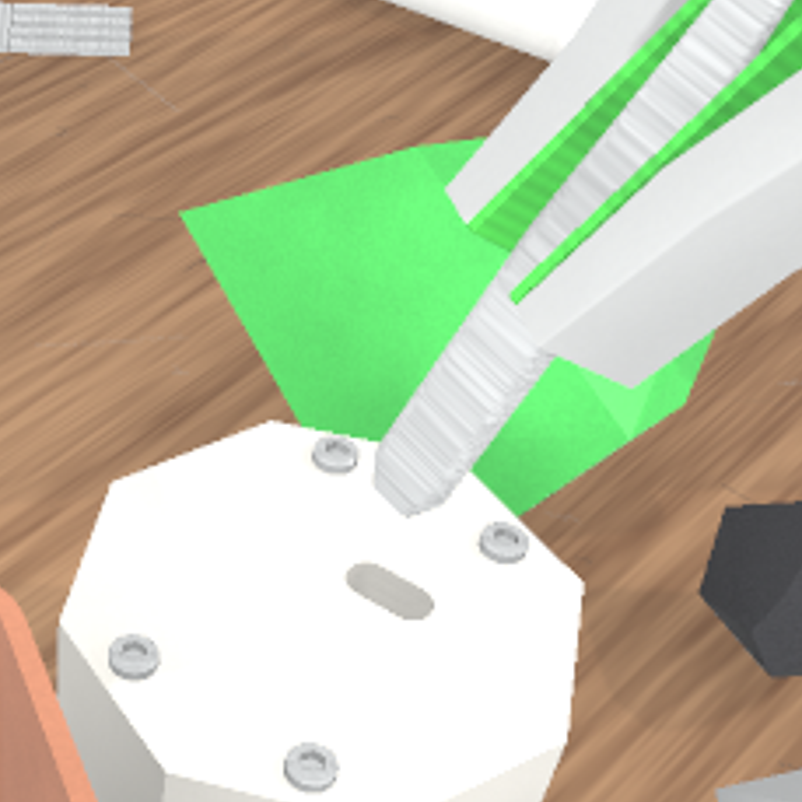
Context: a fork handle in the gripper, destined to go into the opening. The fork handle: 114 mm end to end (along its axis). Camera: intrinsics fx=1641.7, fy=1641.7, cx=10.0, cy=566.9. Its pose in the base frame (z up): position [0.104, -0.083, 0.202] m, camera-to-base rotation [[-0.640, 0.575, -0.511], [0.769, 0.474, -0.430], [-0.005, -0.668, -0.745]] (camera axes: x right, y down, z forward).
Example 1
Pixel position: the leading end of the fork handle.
[393, 498]
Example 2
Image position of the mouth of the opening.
[389, 590]
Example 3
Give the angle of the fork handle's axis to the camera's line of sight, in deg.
54
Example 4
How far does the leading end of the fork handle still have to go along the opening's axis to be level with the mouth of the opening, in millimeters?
21 mm
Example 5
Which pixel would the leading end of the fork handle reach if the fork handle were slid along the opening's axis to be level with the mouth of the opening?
[365, 616]
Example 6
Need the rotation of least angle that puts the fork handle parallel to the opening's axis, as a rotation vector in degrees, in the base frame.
[14, 12, 0]
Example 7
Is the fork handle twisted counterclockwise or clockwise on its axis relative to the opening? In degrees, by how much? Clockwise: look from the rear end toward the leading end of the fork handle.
11° clockwise
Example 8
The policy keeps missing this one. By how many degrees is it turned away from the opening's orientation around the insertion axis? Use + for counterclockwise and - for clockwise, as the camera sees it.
-11°
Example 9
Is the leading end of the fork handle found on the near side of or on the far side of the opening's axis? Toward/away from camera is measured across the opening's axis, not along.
near side
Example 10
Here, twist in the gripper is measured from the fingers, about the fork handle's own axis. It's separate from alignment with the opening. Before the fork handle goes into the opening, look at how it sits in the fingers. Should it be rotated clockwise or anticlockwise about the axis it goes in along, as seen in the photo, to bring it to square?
It should be rotated clockwise.
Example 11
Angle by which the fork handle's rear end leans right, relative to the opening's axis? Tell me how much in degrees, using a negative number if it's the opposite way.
18
